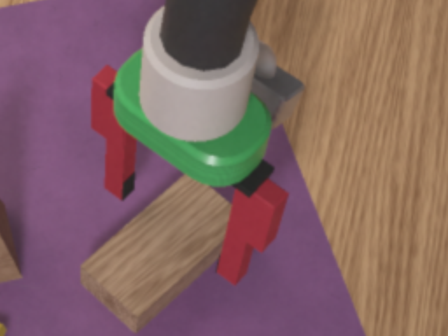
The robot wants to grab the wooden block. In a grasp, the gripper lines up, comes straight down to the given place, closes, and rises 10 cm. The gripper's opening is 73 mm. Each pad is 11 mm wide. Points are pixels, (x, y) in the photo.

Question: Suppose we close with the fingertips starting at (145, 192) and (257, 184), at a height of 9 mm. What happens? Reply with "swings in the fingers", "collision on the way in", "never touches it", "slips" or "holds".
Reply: slips
